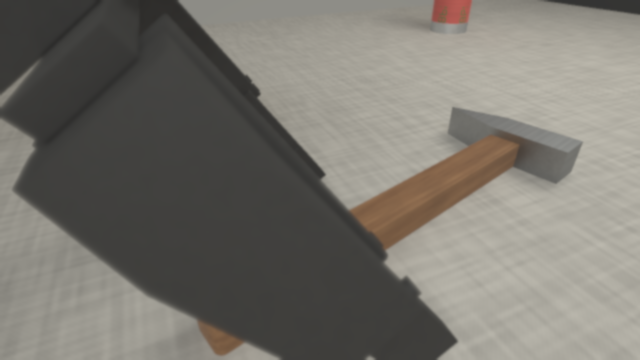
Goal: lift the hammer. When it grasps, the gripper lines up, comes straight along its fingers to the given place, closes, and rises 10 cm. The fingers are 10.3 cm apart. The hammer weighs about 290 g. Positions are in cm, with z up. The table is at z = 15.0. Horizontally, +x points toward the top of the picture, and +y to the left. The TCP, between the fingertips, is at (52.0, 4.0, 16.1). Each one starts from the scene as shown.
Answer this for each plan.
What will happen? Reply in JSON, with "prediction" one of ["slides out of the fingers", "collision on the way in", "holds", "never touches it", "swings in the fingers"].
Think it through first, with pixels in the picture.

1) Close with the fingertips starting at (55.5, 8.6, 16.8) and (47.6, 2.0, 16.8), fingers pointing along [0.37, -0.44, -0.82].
Open fingertips: (259, 190) and (421, 315)
Their height above the table: 1.8 cm
Way in: clear.
The fingers overlap it by 0.5 cm from their tips.
Width at the pads: 1.9 cm
Once gripped, the pads press on it head-on.
Weight: about 290 g
Center of mass: (501, 151)
That's more twist than the pads can resist.
Answer: {"prediction": "swings in the fingers"}

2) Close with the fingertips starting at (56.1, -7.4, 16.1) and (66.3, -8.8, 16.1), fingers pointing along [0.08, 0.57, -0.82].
Open fingertips: (558, 192) and (506, 116)
Their height above the table: 1.1 cm
Way in: clear.
The fingers overlap it by 2.0 cm from their tips.
Width at the pads: 4.6 cm
Once gripped, the pads press on it head-on.
Weight: about 290 g
Center of mass: (501, 151)
The pads can hold that.
Answer: {"prediction": "holds"}
